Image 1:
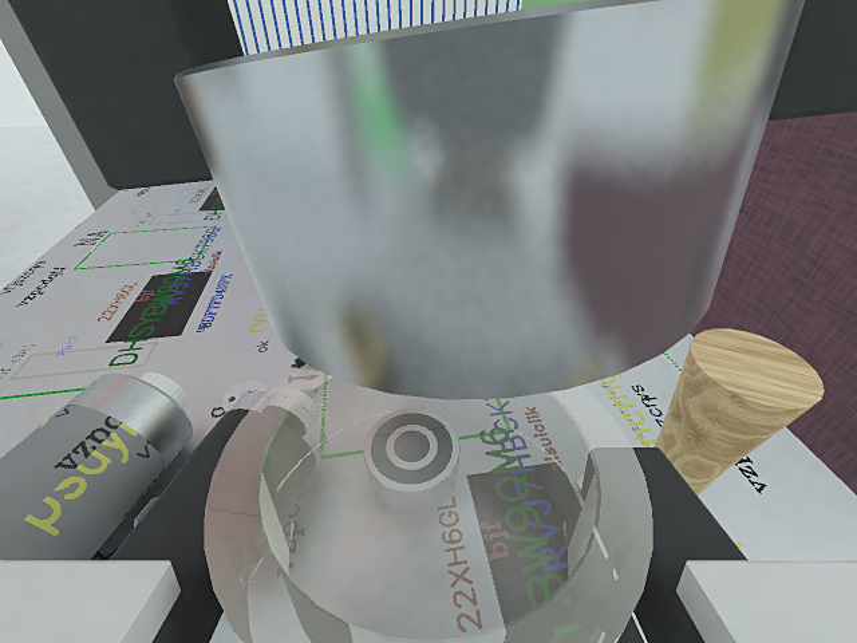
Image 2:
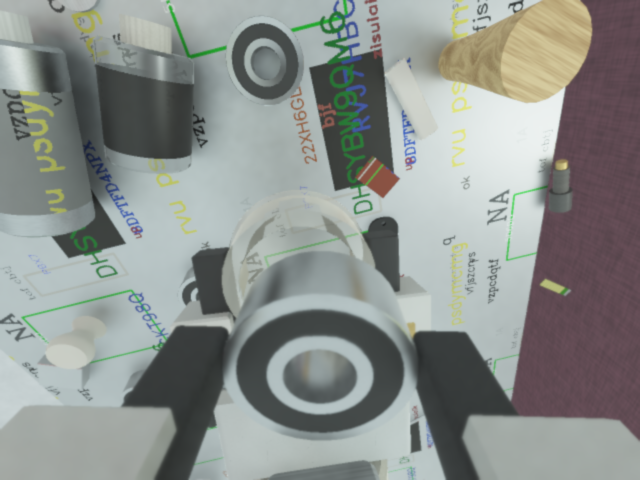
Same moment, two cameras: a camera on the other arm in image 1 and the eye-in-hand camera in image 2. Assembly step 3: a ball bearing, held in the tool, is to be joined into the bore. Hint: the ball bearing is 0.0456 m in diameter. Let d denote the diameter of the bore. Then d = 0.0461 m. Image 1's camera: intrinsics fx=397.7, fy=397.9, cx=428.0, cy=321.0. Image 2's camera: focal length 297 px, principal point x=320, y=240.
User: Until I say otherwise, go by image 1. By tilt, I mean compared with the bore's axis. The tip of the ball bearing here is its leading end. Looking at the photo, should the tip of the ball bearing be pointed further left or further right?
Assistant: It should be pointed further left.
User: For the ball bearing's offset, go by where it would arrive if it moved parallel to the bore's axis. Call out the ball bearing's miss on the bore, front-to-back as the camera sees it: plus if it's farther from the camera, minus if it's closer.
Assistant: +3.7 mm
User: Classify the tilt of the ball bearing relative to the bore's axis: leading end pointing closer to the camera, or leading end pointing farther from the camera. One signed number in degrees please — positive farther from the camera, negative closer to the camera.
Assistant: 1
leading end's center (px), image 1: x=473, y=256
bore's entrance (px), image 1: x=428, y=445
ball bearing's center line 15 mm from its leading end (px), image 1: x=465, y=109
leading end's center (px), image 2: x=320, y=320
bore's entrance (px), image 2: x=300, y=283
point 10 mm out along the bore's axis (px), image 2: x=301, y=298
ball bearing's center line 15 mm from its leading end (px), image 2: x=320, y=360
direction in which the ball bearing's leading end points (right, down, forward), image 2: [0.02, -0.40, 0.92]
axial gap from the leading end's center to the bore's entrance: 27.7 mm
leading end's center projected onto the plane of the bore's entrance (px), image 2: x=313, y=274
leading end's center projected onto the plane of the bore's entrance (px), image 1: x=462, y=427
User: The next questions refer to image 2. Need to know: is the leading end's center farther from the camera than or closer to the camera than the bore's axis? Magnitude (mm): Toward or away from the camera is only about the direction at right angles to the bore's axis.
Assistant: 3.4 mm closer
